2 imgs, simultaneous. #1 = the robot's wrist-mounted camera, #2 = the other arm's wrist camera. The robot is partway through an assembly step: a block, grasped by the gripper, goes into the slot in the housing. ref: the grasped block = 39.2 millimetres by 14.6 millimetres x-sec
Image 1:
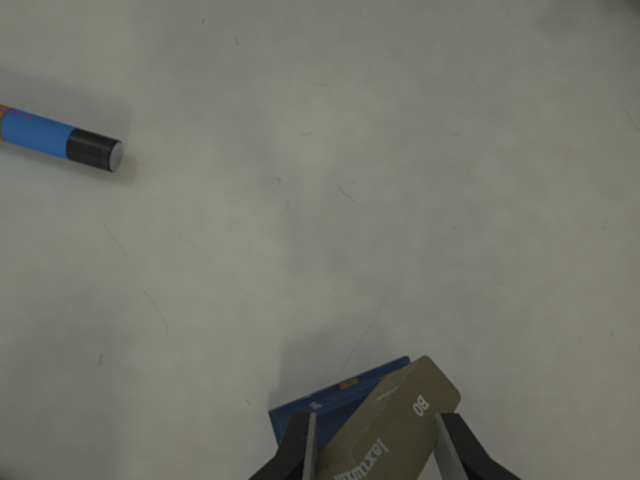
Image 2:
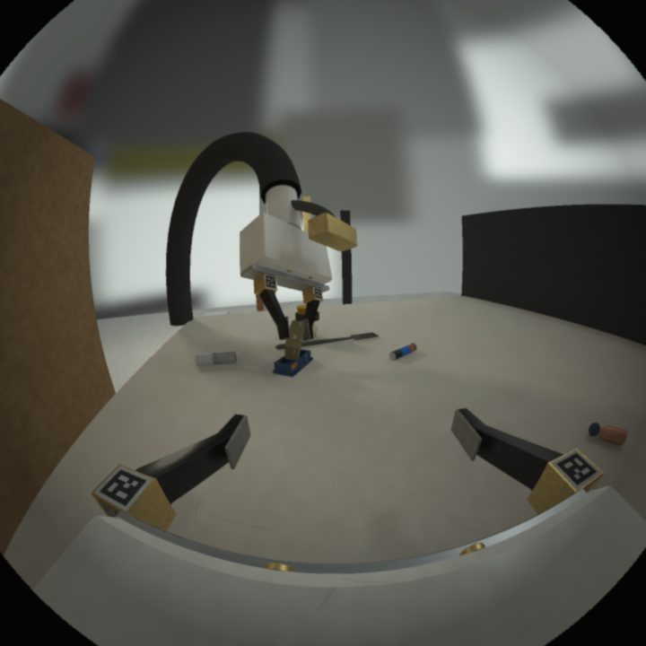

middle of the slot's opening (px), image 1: (364, 429)
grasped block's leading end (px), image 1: (365, 442)
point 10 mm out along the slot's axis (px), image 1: (377, 438)
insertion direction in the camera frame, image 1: [-0.23, 0.22, 0.95]
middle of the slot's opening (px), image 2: (293, 356)
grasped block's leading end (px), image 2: (294, 345)
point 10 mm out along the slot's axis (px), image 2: (292, 347)
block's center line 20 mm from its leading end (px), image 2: (295, 333)
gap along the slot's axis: 11.2 mm
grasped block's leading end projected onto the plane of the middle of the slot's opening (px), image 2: (295, 355)
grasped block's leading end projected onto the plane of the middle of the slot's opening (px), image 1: (352, 432)
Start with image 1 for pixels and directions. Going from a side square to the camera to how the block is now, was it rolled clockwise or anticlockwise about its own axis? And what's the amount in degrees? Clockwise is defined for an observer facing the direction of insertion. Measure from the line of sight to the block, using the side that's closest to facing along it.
anticlockwise, 22°
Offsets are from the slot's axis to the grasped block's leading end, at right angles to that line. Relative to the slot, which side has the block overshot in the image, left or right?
Left
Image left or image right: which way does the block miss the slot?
Image left
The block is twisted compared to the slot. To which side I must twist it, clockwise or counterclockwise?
Clockwise
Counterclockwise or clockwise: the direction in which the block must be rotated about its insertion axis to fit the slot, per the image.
clockwise
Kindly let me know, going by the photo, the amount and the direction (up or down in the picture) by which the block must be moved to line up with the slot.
Up, 0.6 mm
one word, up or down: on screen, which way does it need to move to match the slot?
up
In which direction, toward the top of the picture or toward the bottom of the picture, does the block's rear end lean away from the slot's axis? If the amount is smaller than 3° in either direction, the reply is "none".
up
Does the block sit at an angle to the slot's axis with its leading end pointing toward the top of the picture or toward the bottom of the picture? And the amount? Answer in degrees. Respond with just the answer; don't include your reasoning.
down, 25°
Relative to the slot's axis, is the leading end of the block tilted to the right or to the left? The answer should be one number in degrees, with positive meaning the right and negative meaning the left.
-17
